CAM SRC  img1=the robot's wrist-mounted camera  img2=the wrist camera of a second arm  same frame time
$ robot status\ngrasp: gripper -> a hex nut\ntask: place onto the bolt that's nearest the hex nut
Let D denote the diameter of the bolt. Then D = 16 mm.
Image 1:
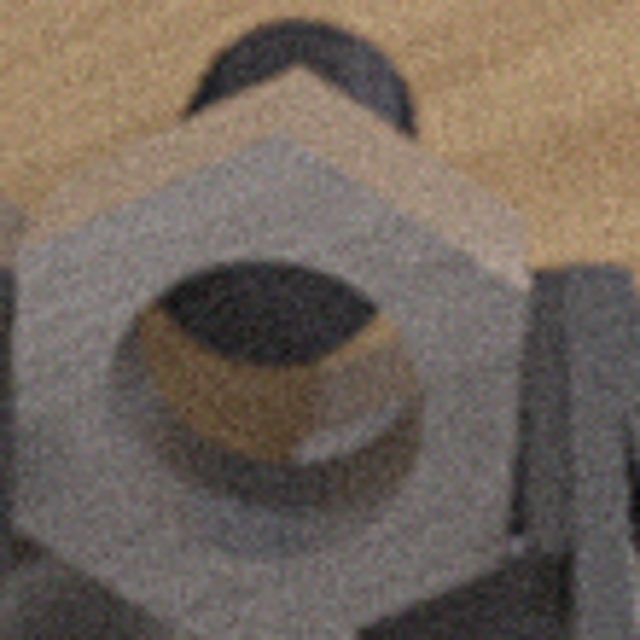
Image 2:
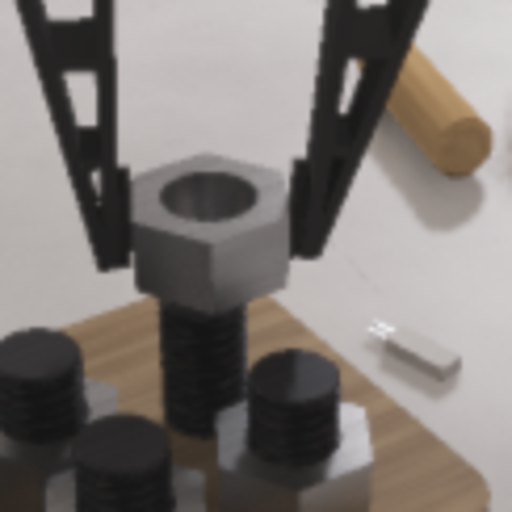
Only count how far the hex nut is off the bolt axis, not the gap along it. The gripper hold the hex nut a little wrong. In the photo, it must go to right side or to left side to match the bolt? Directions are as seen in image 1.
Left side

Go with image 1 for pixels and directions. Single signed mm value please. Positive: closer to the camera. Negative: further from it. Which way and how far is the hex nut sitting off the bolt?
-2.1

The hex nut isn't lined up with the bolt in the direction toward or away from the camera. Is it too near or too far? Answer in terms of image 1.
Too far
